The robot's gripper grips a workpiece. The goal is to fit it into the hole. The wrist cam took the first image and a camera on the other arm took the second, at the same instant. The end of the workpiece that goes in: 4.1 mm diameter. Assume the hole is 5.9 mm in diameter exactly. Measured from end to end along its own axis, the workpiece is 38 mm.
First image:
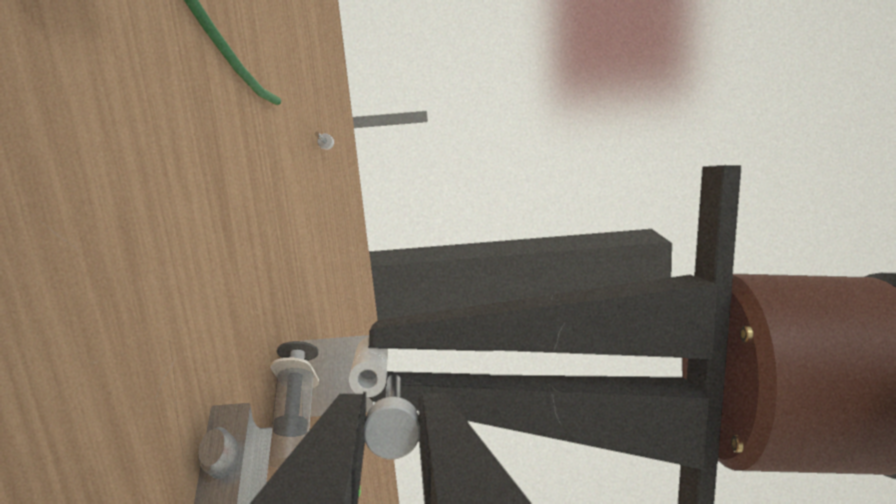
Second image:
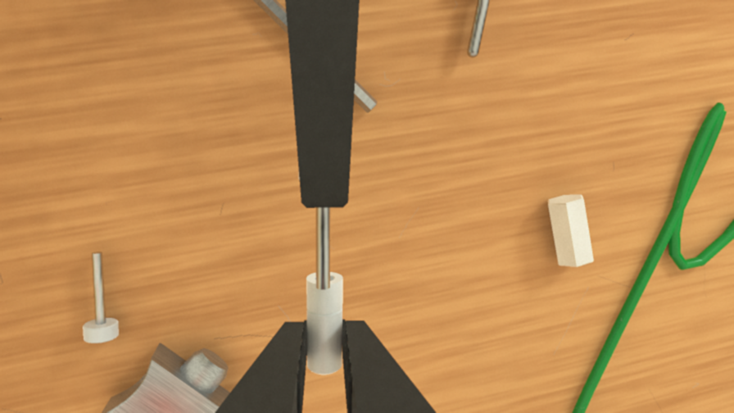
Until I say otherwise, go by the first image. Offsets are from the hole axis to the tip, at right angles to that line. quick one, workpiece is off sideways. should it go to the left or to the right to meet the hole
to the left

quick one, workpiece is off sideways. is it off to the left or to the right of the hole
to the right

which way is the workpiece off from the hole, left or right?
right
